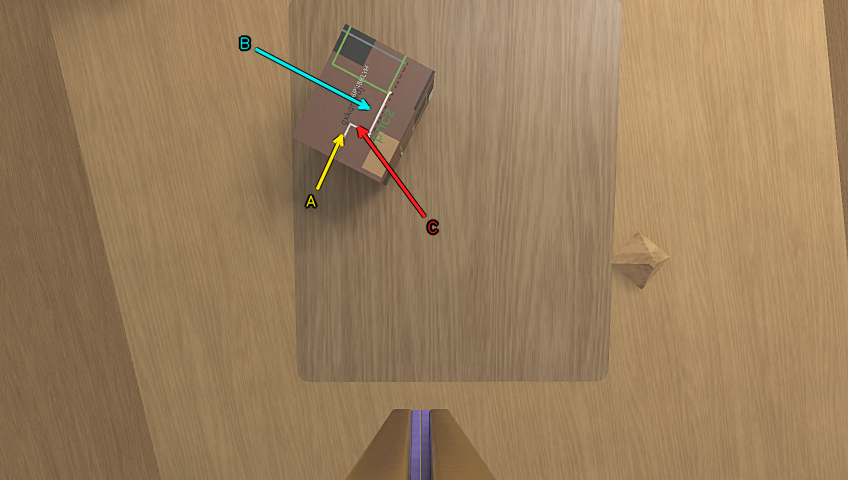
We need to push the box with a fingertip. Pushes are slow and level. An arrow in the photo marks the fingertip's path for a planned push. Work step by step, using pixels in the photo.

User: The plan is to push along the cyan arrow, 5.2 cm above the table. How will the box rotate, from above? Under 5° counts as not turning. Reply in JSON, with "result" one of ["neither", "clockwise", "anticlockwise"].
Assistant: Center of mass: (368, 113)
Path: (256, 49) to (368, 107)
Looking along the push, its line passes 0.1 cm left of the center of mass.
That leaves almost no lever to turn it.
Answer: {"result": "neither"}
